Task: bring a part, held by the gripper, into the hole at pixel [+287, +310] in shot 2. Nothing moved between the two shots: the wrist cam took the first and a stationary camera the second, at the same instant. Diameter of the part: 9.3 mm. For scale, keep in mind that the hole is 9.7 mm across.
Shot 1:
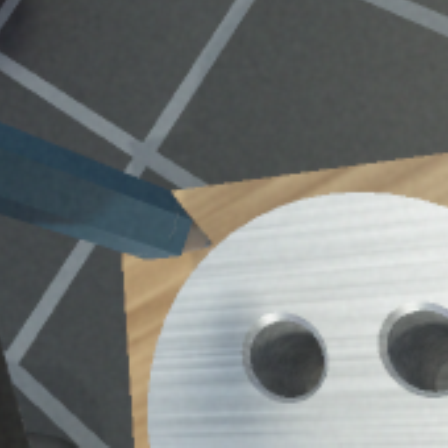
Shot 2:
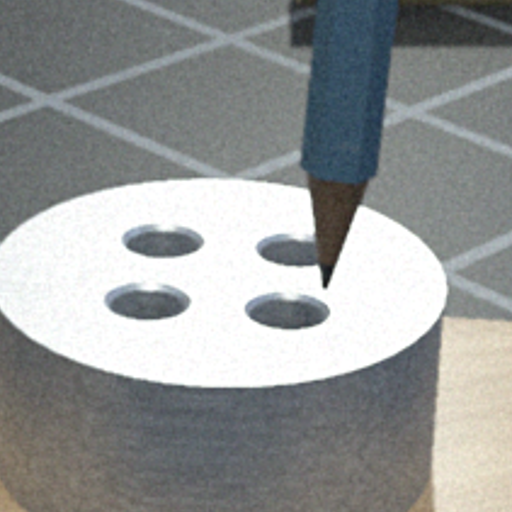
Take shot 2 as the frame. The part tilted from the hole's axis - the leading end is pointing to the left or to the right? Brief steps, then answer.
Leading end at (324, 289)
30 mm back along its center line: (352, 45)
If it were straight, that would be at (336, 55)
The difference has a component of 16.1 px to the right
At about 8.66 px/mm, that's 16.1 / 8.66 = 1.9 mm
Its tail end leans asin(1.9 / 30) = 4° that way, so its leading end points to the left
So: left
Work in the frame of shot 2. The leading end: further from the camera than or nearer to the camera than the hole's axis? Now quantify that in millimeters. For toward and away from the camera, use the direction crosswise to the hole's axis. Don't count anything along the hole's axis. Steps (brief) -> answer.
Shot 2: leading end at (324, 289), hole at (287, 310)
Shot 1: leading end at (208, 243), hole at (284, 356)
Let g be the gap along the axis, d the offset away from shot 2's camera, and s the offset to the right in shot 2
s ≈ 4.5 mm
In shot 2 it looks 2.7 mm out along the axis: 0.89 g + 0.46 d = 2.7
In shot 1 it looks 14.5 mm out along the axis: 0.38 g - 0.6 d + 0.7 s = 14.5
Solving: g = 9.7 mm, d = -12.8 mm
So: nearer, 12.8 mm
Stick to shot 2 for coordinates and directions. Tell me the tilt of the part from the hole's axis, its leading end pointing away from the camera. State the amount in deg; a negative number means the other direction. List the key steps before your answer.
If it were straight, the part would be seen about 63° from end-on
It's seen about 72° from end-on
Its tail end leans 72 - 63 = 9° further from the camera, so its leading end points nearer to the camera
So: -9
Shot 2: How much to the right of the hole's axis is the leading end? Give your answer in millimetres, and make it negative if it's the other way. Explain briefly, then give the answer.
Leading end at (324, 289), hole at (287, 310)
Gap along the axis ≈ 9.6 mm
Pushed straight in, it lands at (321, 360)
Its miss has a component of 36.3 px to the right
Scale that way ≈ 8.06 px/mm
Offset = 36.3 / 8.06 = 4.5 mm
So: 4.5
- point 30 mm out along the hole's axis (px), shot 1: (192, 292)
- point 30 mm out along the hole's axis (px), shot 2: (296, 88)
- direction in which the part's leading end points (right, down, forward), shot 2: [-0.12, 0.92, 0.36]
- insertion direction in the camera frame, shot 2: [-0.06, 0.87, 0.49]
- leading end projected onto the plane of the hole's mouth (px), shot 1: (235, 264)
